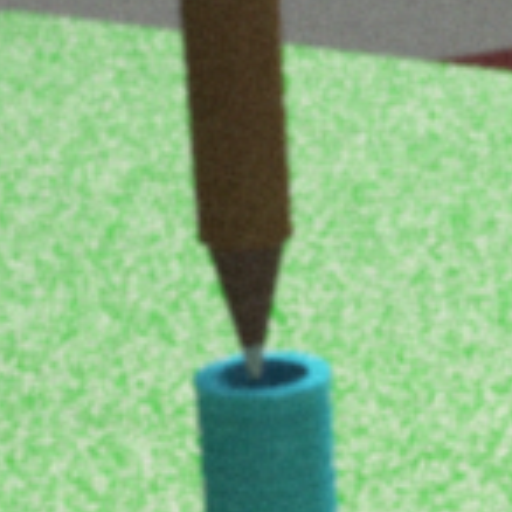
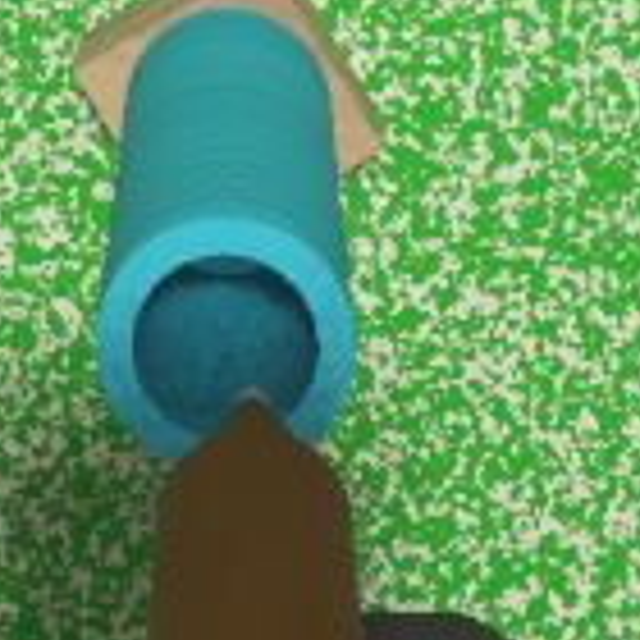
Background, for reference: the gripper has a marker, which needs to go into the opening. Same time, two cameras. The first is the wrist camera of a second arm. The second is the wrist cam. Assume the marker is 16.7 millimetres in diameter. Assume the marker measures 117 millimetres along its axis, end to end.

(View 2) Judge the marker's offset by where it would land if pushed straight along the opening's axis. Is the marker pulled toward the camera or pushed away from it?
pushed
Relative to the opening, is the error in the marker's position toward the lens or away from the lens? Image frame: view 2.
Away from the lens
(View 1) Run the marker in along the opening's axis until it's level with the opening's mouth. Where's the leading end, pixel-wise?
(255, 382)
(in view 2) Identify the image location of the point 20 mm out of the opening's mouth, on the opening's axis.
(224, 444)
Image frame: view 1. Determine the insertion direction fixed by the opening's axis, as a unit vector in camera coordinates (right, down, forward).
[0.05, 0.96, 0.27]
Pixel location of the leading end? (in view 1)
(255, 376)
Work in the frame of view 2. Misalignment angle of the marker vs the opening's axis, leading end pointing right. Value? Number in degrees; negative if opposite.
0
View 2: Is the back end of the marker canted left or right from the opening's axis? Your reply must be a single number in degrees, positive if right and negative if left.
0
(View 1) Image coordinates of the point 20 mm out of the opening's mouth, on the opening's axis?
(254, 265)
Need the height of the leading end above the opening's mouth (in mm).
1.1 mm
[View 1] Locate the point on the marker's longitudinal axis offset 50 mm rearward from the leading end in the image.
(235, 93)
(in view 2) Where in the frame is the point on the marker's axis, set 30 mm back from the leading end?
(253, 554)
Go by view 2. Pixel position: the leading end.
(252, 394)
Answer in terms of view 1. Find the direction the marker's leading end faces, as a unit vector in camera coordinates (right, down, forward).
[0.05, 0.96, 0.27]
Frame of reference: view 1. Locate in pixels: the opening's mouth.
(261, 373)
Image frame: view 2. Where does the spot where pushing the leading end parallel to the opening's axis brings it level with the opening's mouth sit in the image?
(251, 389)
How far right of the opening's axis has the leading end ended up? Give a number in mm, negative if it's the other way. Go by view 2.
2.5
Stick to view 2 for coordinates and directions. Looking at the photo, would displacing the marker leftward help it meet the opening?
Yes
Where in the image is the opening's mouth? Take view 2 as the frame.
(225, 347)
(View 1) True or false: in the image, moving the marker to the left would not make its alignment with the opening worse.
False
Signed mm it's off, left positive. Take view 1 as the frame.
1.3 mm
